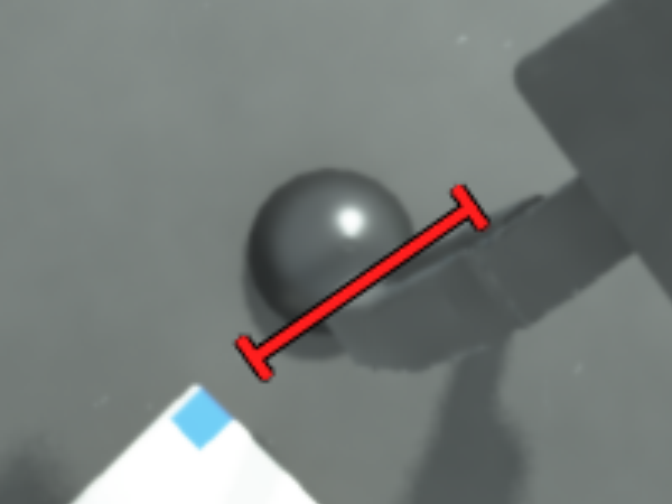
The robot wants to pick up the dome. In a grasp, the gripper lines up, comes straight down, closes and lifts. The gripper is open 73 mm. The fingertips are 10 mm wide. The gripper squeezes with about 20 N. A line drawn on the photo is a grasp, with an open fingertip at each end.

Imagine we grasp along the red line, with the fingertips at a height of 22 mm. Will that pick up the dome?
No
